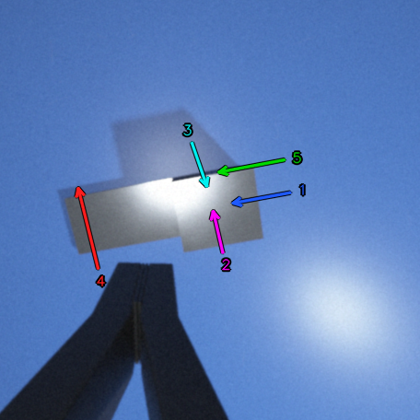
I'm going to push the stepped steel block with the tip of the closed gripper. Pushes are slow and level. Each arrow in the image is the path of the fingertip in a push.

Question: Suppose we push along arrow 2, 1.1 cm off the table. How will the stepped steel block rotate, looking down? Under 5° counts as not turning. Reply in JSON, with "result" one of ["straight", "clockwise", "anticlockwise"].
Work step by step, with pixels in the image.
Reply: The push goes from (222, 252) to (213, 211).
In the image, it goes mostly up.
The center of mass is at (193, 207).
The push's line passes right of the center of mass.
Pushing up, right of the center of mass, turns it counterclockwise.
Answer: {"result": "anticlockwise"}
